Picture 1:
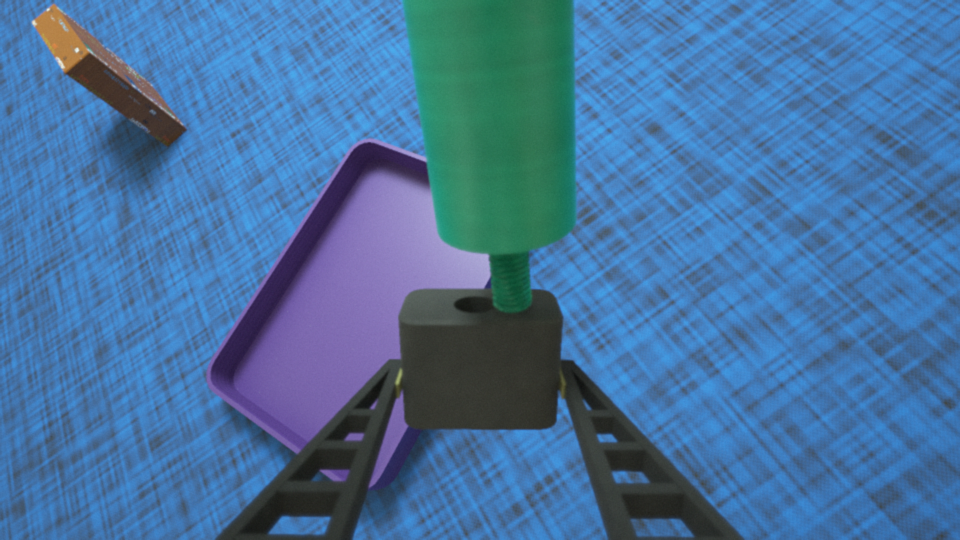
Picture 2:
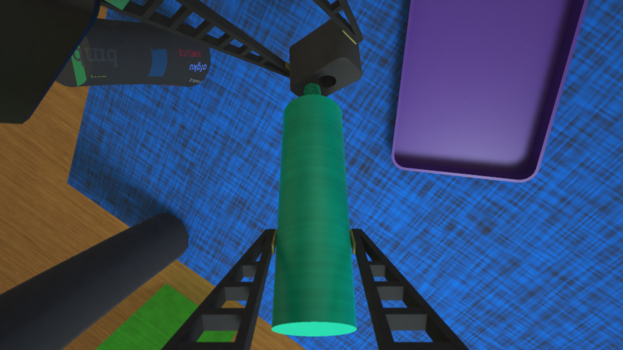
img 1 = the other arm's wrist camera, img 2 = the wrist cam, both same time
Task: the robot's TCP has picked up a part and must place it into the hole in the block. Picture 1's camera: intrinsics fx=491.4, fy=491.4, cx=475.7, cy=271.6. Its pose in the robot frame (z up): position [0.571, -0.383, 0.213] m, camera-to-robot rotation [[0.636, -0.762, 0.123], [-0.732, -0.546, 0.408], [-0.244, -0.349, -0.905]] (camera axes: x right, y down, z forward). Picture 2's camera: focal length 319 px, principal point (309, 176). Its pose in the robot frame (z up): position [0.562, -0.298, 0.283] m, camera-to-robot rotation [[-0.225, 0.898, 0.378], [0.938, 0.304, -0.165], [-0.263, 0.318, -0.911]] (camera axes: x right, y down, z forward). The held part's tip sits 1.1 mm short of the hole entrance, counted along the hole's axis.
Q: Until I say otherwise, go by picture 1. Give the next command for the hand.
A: Tilt the part's tail end 6° right and 11° to the far side, pivoting on its tip. Move the part 9.7 mm left and 1.0 mm to the far side. Then slide it straight in.
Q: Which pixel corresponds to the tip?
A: (512, 302)
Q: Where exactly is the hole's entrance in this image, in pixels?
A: (474, 304)
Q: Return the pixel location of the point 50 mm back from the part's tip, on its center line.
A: (495, 99)
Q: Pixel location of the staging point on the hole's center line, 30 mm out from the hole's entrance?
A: (474, 188)
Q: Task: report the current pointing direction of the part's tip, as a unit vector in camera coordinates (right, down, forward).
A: [0.10, 0.86, 0.50]
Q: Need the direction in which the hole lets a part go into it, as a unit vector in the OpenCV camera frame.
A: [0.00, 0.94, 0.33]
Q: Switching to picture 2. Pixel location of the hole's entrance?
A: (326, 81)
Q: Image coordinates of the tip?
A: (312, 89)
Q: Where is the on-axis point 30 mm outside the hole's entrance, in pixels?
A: (330, 126)
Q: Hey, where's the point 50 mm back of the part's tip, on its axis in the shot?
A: (312, 156)
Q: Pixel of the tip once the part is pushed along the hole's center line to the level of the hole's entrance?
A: (312, 87)
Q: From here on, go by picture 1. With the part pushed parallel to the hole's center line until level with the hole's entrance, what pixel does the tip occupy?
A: (512, 306)
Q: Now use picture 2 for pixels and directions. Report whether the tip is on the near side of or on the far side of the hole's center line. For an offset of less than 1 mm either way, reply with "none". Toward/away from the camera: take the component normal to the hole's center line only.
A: Far side
